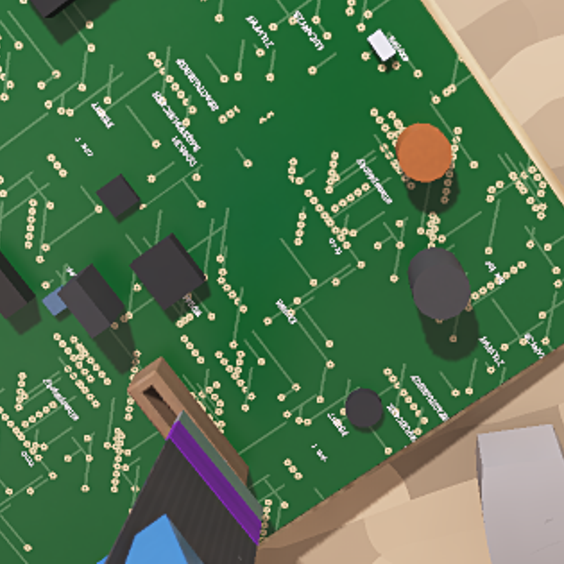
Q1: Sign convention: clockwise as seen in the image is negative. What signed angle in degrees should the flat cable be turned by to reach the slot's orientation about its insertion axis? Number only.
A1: -3.5
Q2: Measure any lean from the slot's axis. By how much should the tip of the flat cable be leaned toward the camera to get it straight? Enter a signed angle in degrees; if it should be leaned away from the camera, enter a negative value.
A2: 8.8°
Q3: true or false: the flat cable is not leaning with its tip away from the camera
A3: false
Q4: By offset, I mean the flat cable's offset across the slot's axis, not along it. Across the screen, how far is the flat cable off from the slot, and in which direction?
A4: 5.4 mm to the right
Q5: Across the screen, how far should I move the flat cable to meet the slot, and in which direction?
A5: 5.4 mm to the left
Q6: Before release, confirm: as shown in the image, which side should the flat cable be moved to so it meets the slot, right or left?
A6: Left
